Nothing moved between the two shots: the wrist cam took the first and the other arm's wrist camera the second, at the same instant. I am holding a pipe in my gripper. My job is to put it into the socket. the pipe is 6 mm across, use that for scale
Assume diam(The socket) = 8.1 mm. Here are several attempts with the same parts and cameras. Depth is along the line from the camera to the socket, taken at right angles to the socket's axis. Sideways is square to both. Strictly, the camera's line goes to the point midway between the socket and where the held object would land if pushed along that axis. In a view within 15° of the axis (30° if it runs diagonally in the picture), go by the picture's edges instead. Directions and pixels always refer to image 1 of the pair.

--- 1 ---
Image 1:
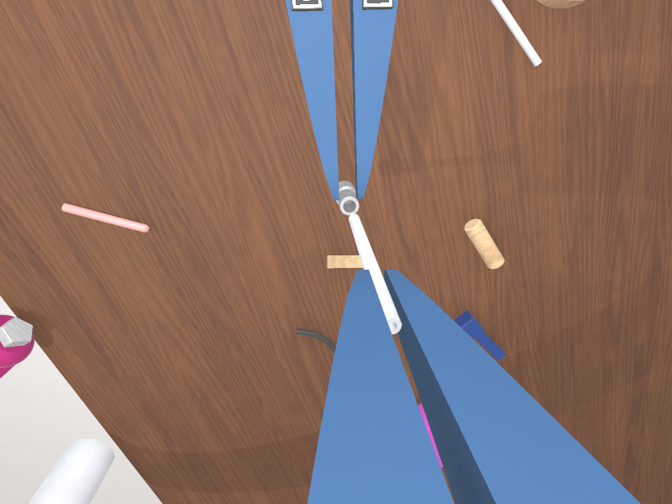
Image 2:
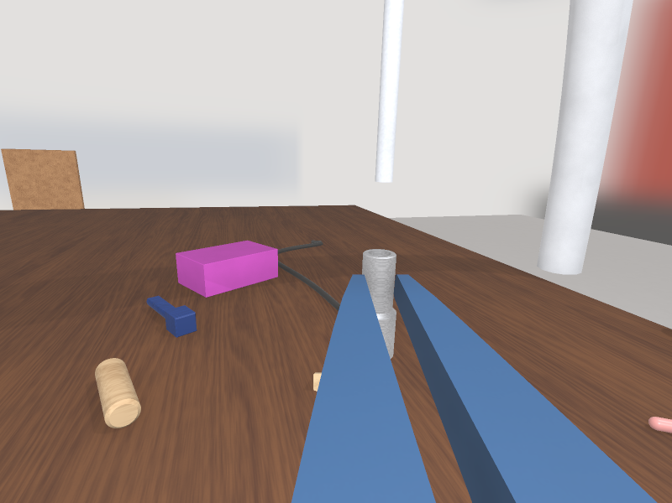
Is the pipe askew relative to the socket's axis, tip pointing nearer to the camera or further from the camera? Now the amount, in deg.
0°
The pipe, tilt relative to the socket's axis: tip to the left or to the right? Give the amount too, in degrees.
0°
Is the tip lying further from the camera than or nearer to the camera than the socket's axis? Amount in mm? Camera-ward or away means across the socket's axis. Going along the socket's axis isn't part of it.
0 mm
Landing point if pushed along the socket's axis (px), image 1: (349, 206)
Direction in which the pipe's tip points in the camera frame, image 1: [-0.07, -0.39, 0.92]
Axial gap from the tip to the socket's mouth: 25 mm

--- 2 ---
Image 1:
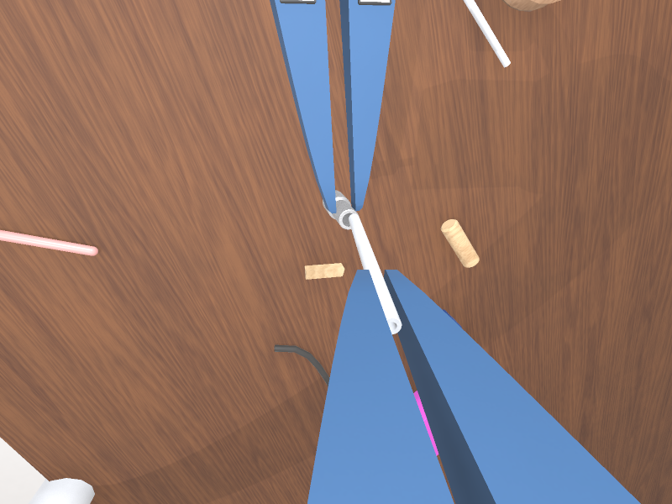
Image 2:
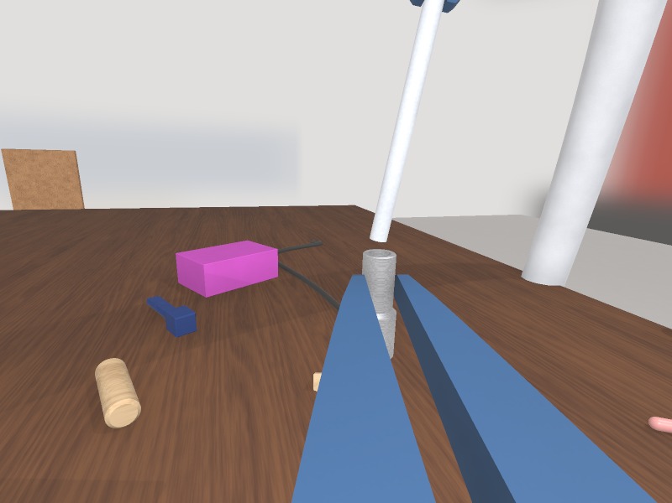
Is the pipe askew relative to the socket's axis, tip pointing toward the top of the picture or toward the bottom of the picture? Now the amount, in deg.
Down, 1°
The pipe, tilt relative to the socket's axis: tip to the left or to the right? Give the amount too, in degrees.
Right, 10°
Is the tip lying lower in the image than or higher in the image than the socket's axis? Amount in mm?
Higher, 2 mm
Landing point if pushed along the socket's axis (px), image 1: (351, 215)
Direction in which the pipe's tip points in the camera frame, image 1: [-0.07, -0.39, 0.92]
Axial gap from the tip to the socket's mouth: 5 mm

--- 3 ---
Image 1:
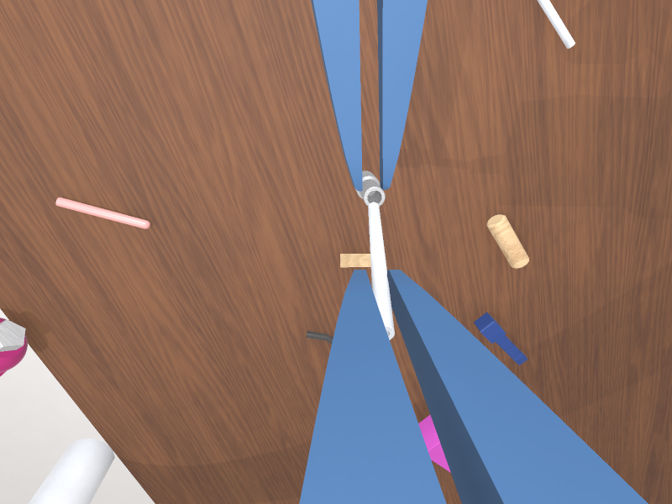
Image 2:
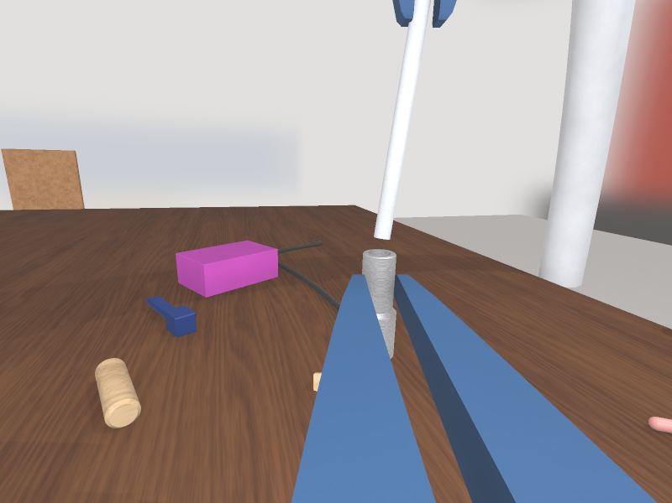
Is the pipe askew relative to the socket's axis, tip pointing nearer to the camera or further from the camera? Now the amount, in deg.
Nearer, 1°
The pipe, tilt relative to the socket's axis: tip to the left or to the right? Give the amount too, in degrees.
Right, 9°
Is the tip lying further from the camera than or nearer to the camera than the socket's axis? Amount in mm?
Further, 3 mm
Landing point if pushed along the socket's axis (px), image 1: (372, 205)
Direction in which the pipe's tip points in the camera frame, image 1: [0.05, -0.47, 0.88]
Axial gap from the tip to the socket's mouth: 5 mm

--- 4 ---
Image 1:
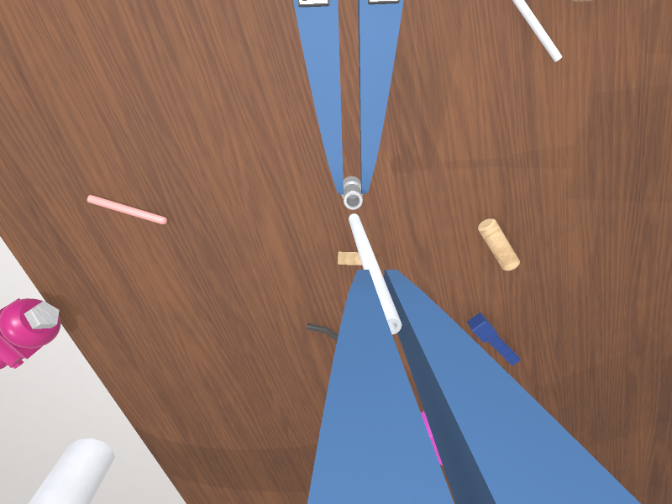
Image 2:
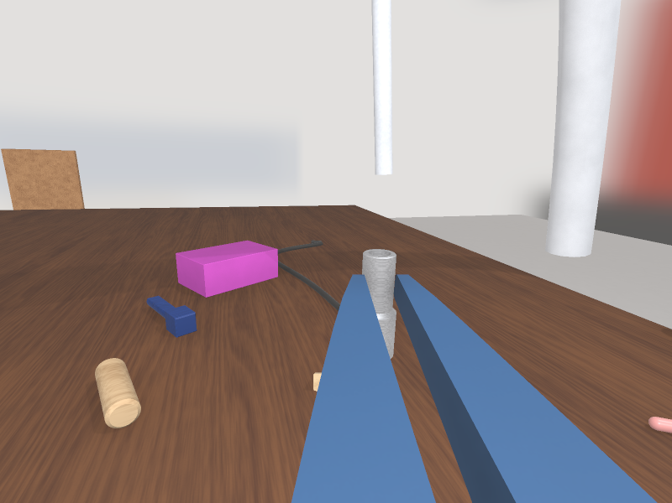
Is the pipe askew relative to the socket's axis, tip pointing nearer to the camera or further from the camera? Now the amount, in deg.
Nearer, 1°
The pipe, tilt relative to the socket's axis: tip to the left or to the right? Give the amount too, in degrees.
Left, 4°
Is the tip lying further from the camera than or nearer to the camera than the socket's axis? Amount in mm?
Further, 3 mm
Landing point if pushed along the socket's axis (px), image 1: (352, 205)
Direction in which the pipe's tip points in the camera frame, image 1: [-0.07, -0.39, 0.92]
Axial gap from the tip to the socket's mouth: 28 mm
